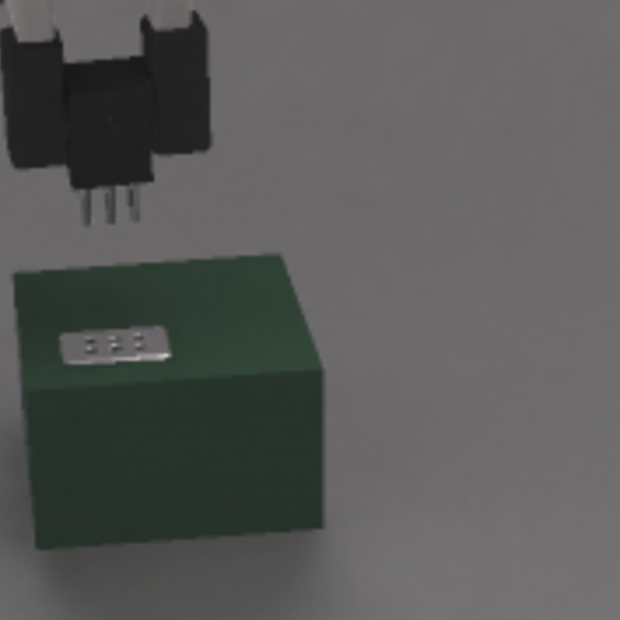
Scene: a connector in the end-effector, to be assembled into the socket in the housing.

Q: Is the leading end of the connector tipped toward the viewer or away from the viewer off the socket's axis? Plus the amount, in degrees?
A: 18° away

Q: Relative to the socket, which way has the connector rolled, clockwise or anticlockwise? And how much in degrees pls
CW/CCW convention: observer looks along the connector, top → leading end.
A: Unclear from this view: somewhere between 12° clockwise and 17° anticlockwise. A closer look or another angle would help.

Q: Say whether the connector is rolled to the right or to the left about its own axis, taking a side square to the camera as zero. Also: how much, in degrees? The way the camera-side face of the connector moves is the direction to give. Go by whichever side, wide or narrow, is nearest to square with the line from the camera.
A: Hard to tell from this view: probably between 1° left and 28° right. I'd look again from closer, or from another side.

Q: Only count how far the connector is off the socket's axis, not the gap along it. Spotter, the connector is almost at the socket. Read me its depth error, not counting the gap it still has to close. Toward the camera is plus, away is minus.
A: -15.4 mm

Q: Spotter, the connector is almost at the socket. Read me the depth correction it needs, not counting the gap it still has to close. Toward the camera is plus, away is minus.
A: +15.4 mm

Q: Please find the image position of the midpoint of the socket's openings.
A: (115, 343)

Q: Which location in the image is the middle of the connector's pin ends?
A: (109, 213)

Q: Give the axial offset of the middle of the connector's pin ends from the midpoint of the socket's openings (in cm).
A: 1.34

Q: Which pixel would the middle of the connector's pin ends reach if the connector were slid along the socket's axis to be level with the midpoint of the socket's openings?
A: (114, 304)

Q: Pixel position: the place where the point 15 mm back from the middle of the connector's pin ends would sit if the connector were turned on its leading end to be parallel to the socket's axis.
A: (105, 107)

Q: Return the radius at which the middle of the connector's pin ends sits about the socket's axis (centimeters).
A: 1.54
